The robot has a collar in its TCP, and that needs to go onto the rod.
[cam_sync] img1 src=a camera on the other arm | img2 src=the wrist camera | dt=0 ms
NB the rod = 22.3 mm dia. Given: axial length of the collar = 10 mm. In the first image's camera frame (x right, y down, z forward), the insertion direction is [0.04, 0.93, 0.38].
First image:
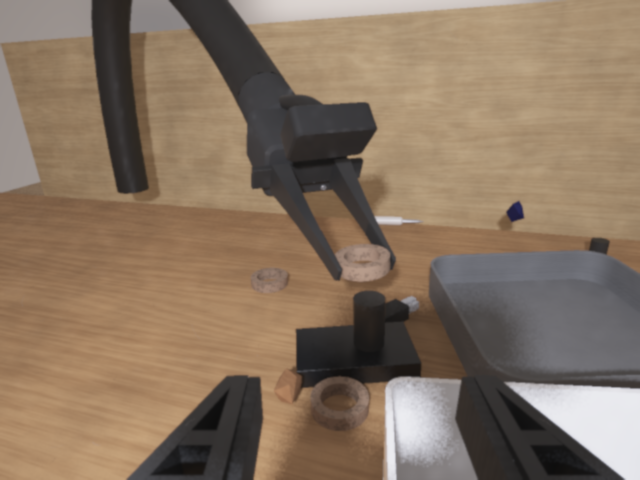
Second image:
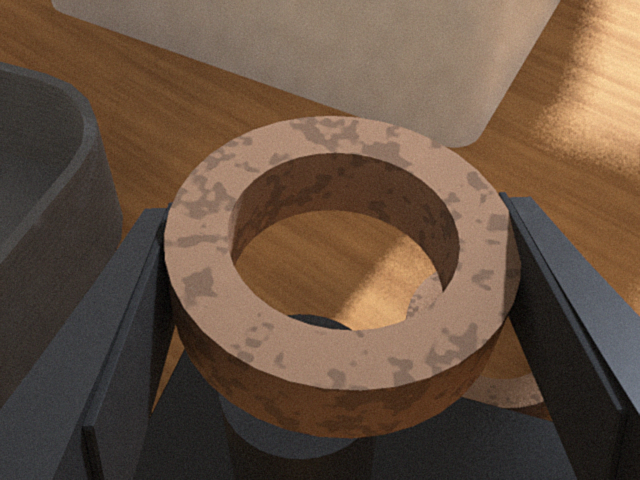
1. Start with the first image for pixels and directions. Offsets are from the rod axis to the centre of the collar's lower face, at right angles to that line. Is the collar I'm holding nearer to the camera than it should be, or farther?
It's nearer than it should be.

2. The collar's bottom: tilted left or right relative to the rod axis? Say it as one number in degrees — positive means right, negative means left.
3

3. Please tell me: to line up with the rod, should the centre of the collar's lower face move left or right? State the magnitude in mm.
Right, 4.5 mm

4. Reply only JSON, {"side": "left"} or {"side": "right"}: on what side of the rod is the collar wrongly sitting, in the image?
{"side": "left"}

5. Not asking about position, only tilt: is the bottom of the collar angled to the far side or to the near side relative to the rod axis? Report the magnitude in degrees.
Far side, 1 degree
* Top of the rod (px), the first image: (369, 298)
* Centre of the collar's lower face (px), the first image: (362, 268)
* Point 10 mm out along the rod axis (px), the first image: (369, 285)
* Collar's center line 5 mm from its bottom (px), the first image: (362, 261)
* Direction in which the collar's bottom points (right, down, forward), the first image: [0.08, 0.92, 0.39]
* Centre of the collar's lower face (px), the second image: (337, 289)
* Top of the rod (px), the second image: (300, 381)
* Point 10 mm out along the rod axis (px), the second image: (299, 341)
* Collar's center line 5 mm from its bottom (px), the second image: (340, 261)
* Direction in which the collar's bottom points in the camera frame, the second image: [-0.06, 0.65, 0.76]
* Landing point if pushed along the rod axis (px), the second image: (332, 391)
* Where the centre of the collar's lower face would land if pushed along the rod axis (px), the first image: (362, 298)

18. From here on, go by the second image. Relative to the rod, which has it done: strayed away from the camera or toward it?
toward

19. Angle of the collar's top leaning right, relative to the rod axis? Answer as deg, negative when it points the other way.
3

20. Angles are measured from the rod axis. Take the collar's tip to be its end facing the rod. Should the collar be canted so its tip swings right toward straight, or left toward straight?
Right
